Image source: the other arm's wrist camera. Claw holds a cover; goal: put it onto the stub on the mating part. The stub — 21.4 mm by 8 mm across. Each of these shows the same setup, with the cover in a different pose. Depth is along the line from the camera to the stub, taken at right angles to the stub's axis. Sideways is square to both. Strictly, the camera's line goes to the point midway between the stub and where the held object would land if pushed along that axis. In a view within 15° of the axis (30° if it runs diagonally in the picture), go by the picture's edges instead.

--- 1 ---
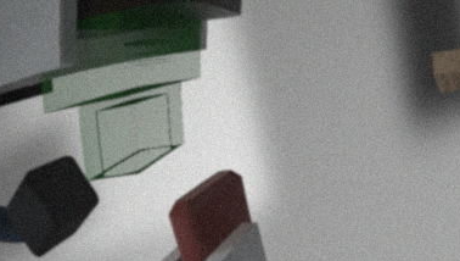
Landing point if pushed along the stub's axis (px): (148, 198)

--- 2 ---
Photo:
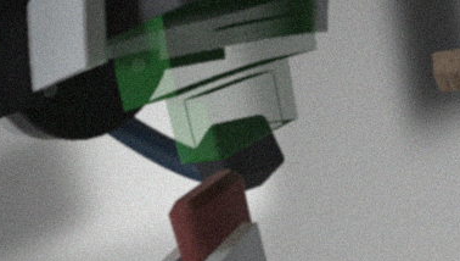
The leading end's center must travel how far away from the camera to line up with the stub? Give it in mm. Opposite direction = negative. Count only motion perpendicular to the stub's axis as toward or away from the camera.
-2
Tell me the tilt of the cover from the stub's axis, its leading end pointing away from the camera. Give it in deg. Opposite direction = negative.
0
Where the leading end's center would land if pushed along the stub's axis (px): (247, 169)

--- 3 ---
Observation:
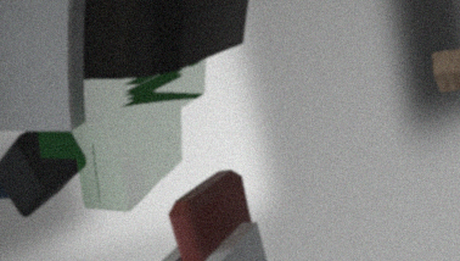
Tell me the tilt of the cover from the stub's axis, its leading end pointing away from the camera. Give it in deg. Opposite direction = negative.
11
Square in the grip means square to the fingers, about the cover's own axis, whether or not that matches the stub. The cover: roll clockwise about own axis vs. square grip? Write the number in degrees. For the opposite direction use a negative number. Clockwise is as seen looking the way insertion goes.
0
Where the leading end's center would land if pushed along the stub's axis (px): (139, 195)

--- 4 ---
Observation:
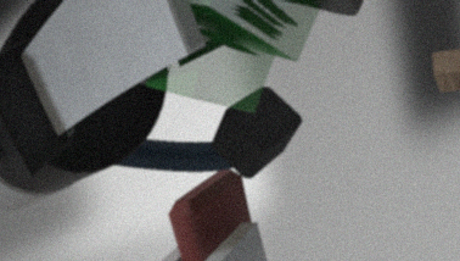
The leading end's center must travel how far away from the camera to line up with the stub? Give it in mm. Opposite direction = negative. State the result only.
0
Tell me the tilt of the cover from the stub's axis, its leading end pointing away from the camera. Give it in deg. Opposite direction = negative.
-3
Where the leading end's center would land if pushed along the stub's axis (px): (218, 180)

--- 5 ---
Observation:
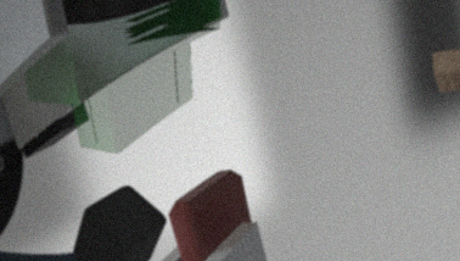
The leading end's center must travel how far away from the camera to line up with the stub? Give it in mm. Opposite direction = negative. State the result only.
-10
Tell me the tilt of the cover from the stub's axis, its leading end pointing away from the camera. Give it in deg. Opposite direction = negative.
18
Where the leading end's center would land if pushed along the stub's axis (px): (154, 189)

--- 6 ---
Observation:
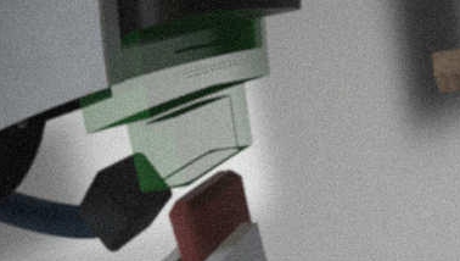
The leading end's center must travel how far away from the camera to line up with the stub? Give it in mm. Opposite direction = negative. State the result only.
0
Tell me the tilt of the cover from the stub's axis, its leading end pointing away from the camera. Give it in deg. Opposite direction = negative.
0
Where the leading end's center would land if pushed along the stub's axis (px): (204, 184)

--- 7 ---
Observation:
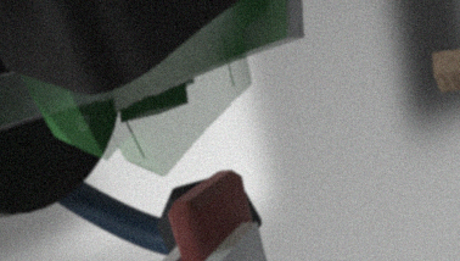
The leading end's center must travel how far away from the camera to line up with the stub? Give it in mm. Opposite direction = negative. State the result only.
5
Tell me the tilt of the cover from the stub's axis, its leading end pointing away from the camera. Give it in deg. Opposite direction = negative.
31
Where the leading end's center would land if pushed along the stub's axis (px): (203, 190)

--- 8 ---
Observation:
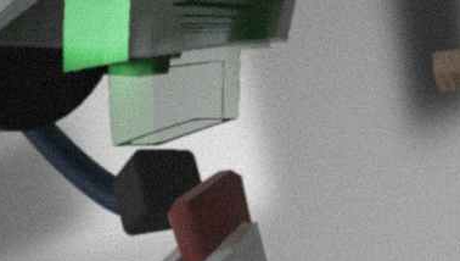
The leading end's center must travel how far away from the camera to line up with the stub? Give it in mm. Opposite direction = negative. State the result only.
4
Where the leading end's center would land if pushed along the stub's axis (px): (193, 194)
